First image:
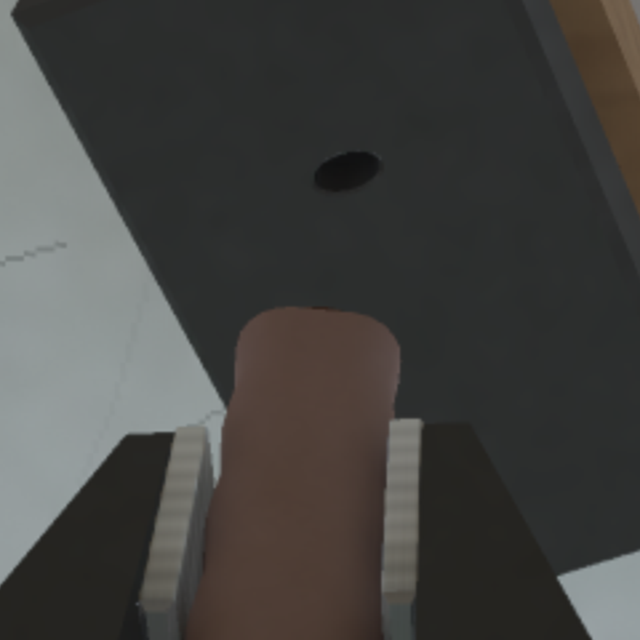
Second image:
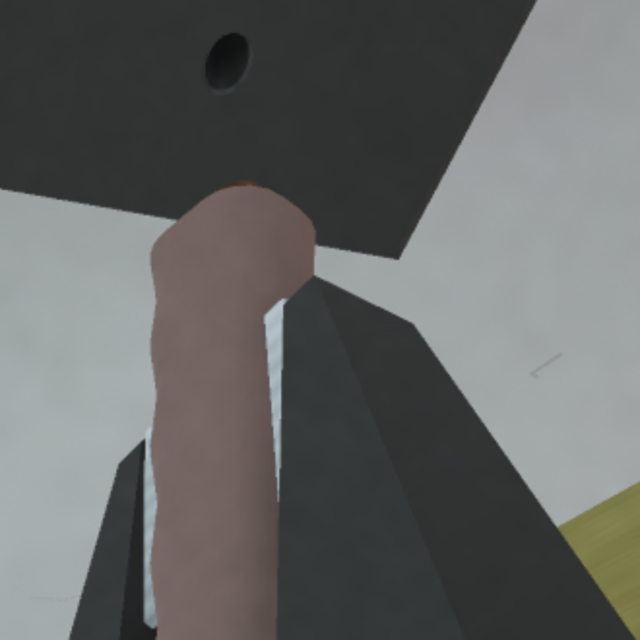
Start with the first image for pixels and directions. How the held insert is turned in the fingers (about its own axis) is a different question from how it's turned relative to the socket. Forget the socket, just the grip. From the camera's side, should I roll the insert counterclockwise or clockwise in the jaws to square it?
counterclockwise
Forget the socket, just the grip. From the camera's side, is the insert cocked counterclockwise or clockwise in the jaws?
clockwise
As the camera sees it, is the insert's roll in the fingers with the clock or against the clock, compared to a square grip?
with the clock
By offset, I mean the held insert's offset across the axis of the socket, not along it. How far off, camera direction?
1.5 mm too far from the camera.
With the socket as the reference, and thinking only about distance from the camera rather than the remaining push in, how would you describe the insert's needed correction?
Closer to the camera
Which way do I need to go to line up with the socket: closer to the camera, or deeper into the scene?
Closer to the camera.
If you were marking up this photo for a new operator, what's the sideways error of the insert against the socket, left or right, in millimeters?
Left, 0.7 mm
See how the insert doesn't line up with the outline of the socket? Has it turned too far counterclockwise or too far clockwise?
clockwise
